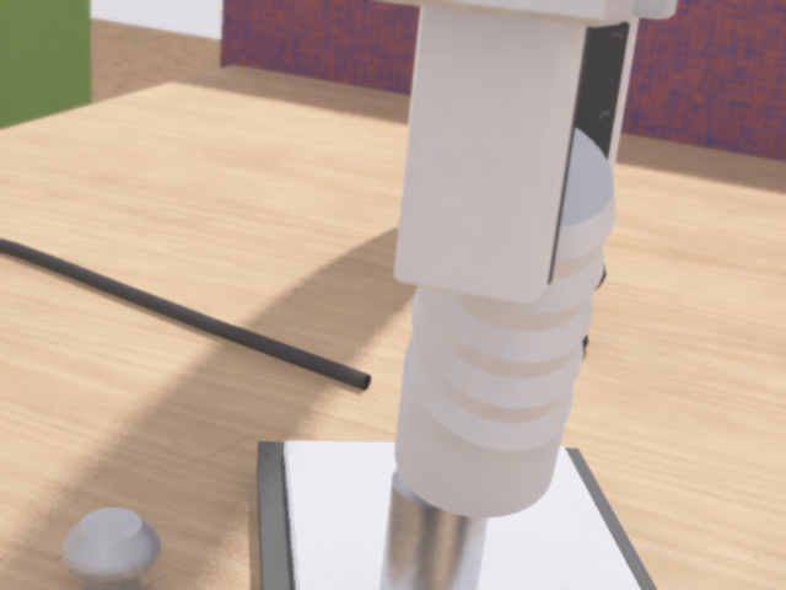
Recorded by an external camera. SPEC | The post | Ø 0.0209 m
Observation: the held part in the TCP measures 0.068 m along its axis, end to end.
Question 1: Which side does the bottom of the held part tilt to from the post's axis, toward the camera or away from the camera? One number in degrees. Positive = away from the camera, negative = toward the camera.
14
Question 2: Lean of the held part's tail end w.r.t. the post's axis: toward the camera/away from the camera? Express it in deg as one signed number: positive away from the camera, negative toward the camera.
-14
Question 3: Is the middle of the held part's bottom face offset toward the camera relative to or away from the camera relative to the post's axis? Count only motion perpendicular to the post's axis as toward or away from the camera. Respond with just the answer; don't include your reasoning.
Toward
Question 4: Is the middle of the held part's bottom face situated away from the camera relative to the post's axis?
No
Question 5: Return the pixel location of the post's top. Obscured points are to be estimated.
(442,482)
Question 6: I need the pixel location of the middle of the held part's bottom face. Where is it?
(473,458)
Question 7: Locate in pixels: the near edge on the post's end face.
(438,509)
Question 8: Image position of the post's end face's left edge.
(392,474)
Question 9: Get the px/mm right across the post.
4.9
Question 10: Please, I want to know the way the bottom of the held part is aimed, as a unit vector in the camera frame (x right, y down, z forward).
[-0.08, 0.81, 0.59]
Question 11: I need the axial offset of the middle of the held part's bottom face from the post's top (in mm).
7.3 mm
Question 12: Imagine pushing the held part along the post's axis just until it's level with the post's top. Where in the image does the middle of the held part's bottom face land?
(469,489)
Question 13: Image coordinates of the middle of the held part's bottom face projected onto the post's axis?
(446,451)
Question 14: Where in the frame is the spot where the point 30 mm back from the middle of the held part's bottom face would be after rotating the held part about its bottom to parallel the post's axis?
(493,322)
